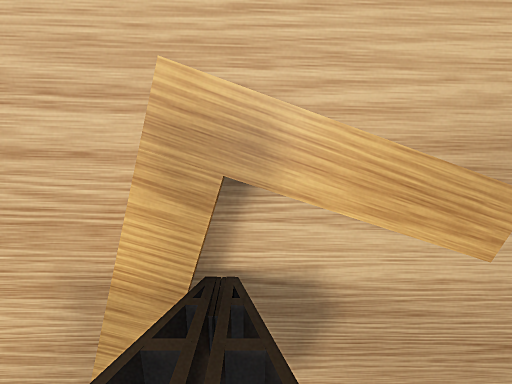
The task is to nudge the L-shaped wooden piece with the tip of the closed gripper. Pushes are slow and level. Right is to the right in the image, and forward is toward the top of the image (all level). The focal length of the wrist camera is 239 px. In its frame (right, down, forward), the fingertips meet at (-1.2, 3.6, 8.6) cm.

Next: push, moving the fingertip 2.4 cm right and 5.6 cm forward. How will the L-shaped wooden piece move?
It slides along with almost no turn.
